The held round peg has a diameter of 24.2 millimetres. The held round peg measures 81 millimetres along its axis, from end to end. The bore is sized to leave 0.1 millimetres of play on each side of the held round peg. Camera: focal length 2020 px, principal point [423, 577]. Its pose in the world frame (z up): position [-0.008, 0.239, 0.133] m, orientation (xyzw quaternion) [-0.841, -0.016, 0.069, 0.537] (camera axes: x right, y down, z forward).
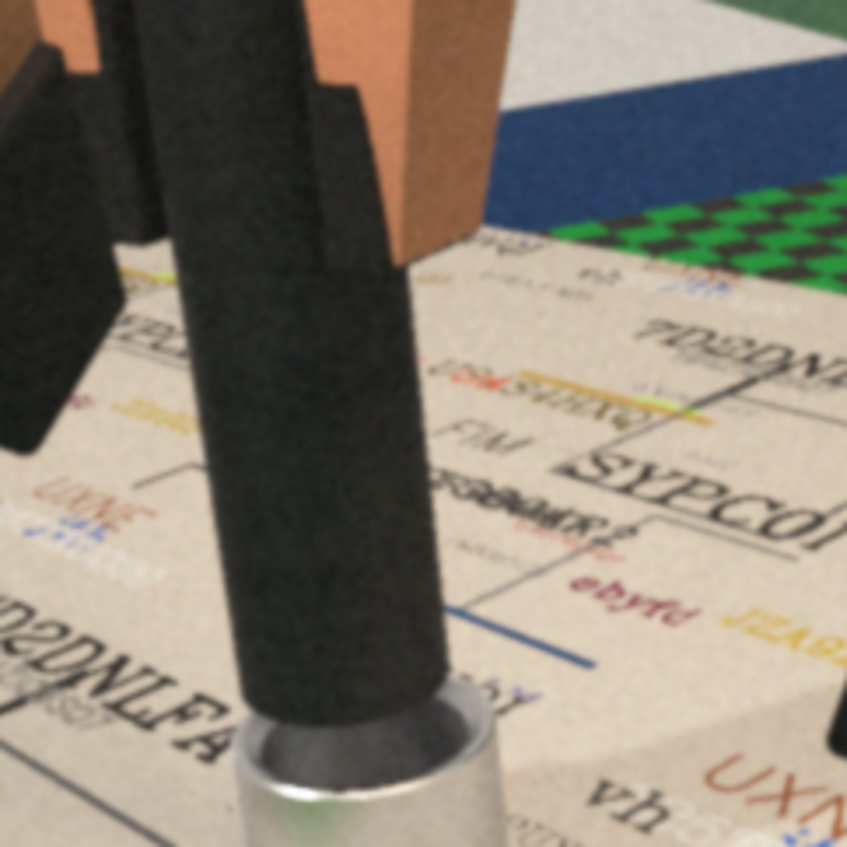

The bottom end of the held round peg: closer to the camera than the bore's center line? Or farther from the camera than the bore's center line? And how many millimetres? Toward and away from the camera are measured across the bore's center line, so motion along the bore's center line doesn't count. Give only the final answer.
closer, 1 mm
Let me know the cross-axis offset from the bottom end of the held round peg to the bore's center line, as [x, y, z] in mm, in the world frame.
[1.0, 1.4, 0.0]
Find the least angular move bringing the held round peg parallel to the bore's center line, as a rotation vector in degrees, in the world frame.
[0, 0, 0]
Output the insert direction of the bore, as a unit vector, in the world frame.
[0.00, 0.00, -1.00]
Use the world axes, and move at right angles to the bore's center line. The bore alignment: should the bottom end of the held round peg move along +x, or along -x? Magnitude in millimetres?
+x, 1 mm
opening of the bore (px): [363, 726]
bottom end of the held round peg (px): [345, 675]
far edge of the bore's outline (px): [356, 678]
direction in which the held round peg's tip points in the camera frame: [0.10, 0.90, 0.41]
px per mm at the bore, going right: 8.6
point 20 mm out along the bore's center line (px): [343, 569]
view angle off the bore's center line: 62°
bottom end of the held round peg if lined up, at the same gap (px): [355, 669]
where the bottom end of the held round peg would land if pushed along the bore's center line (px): [352, 732]
